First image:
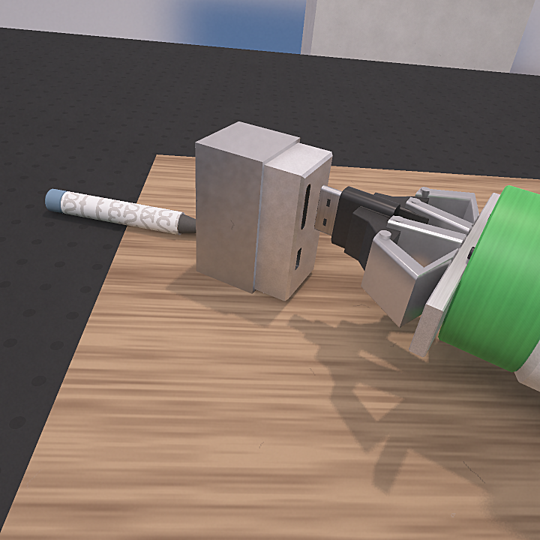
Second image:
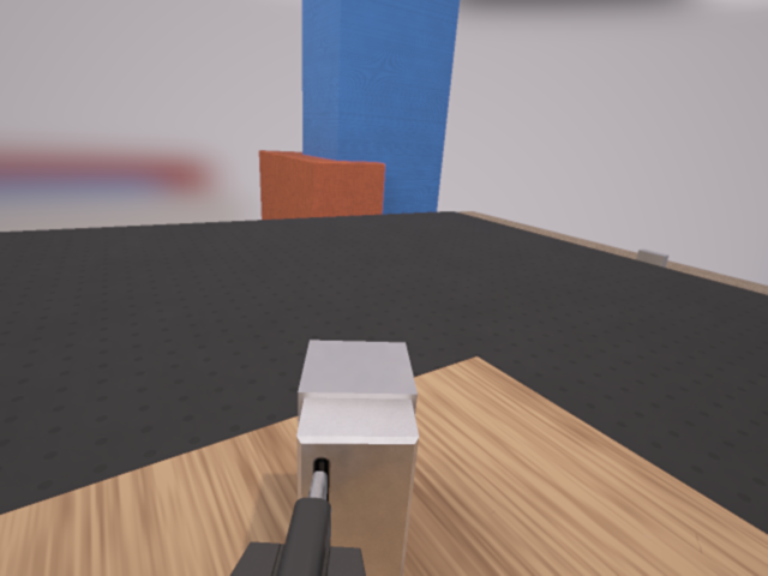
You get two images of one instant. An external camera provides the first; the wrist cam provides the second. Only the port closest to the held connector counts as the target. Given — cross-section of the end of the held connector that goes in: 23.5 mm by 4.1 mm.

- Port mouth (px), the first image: (305, 207)
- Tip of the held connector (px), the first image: (318, 207)
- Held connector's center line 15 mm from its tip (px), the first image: (347, 218)
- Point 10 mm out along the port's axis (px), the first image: (324, 213)
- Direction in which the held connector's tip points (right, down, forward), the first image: [-0.84, -0.38, 0.39]
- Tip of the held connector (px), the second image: (319, 501)
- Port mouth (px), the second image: (321, 488)
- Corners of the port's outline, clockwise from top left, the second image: (313, 457), (329, 457), (328, 517), (313, 517)
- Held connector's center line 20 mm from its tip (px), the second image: (306, 570)
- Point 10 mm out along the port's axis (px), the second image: (318, 516)
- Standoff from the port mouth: 7 mm
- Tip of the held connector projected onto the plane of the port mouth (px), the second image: (321, 483)
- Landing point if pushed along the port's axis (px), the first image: (306, 203)

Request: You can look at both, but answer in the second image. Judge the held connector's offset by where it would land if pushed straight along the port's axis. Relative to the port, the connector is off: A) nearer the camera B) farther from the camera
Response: A

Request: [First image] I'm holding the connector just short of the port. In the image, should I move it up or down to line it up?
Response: down

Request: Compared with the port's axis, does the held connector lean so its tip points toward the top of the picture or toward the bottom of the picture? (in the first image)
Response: Up

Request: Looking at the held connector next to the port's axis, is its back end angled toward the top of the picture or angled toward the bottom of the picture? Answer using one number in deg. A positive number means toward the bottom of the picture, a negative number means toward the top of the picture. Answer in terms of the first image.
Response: 3
